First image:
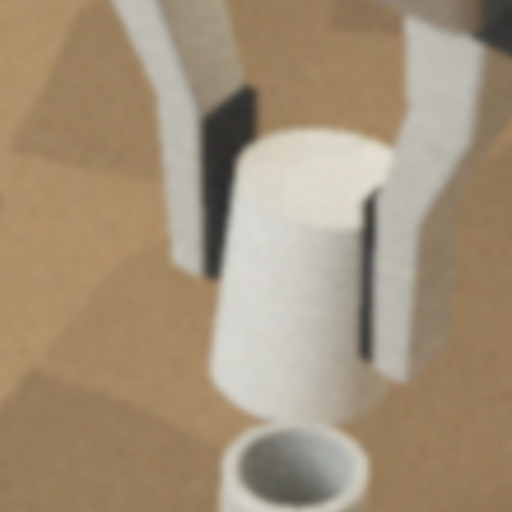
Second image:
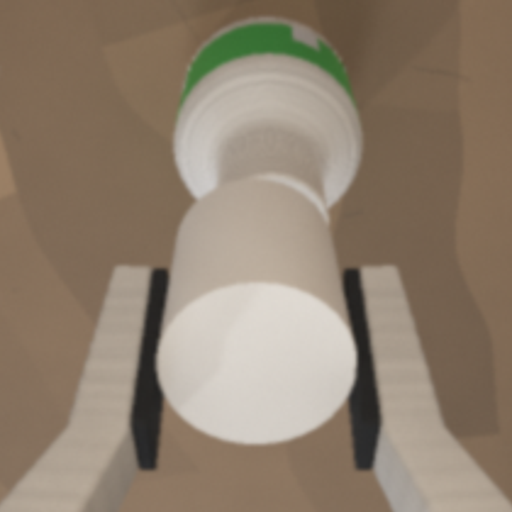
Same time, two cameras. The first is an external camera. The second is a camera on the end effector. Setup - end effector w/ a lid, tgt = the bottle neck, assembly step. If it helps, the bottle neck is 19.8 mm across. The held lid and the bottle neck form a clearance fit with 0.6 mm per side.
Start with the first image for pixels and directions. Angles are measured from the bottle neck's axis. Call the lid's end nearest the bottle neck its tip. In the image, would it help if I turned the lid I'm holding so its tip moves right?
Yes

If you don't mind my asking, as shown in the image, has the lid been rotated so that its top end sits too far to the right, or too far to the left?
Its top end sits 5.0° too far to the right.

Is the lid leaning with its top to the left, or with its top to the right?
Top to the right

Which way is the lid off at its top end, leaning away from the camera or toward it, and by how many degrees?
Away from the camera, 6.0°

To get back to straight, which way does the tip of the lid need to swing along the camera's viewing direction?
Away from the camera

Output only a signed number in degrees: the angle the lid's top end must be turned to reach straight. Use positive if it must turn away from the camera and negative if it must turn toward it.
-6.0

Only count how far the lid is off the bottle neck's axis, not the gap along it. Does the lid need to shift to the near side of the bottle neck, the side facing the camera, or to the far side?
near

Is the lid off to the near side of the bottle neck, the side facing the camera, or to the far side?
far
